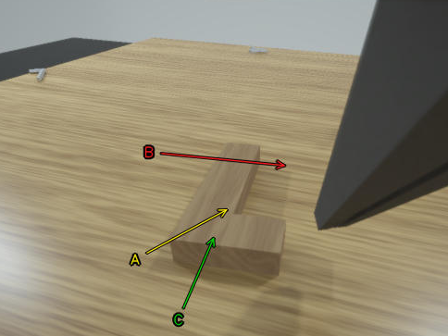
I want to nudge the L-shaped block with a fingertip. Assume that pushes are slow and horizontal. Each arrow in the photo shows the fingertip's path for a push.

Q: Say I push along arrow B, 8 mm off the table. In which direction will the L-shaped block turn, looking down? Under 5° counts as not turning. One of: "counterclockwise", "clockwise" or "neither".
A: clockwise
